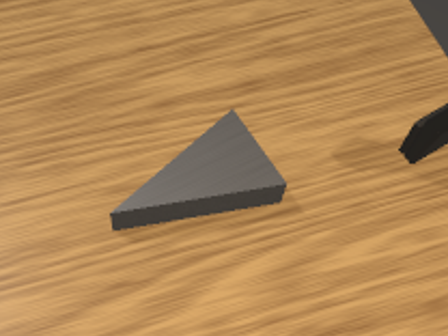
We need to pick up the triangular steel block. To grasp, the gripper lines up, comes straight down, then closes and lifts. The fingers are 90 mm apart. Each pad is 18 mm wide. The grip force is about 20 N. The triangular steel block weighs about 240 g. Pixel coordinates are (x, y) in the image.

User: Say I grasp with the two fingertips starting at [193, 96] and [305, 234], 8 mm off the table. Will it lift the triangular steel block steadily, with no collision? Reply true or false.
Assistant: true
